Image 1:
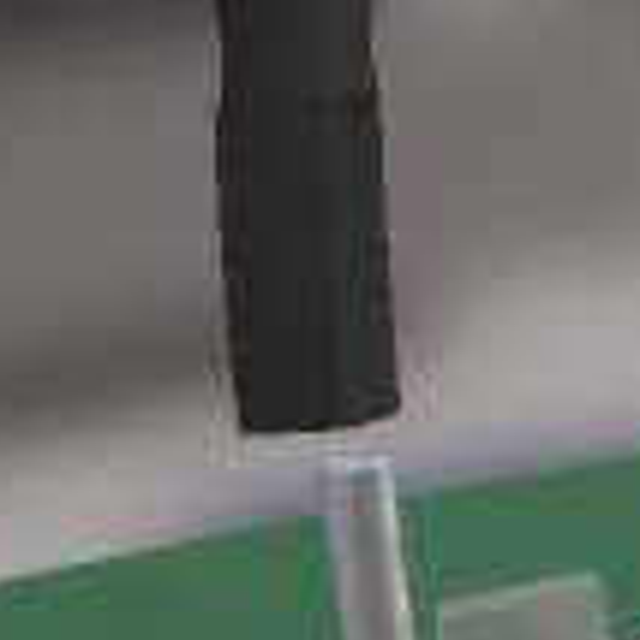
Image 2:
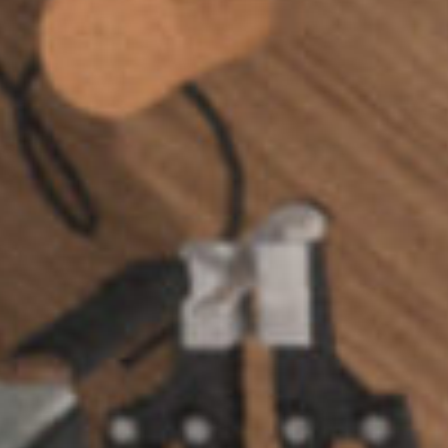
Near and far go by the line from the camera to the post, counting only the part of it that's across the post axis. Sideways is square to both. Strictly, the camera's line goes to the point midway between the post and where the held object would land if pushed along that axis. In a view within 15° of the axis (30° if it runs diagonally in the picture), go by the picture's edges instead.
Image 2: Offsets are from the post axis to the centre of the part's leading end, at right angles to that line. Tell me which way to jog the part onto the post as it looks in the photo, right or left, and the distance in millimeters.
Right, 6.7 millimeters
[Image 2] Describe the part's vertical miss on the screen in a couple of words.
Too far up
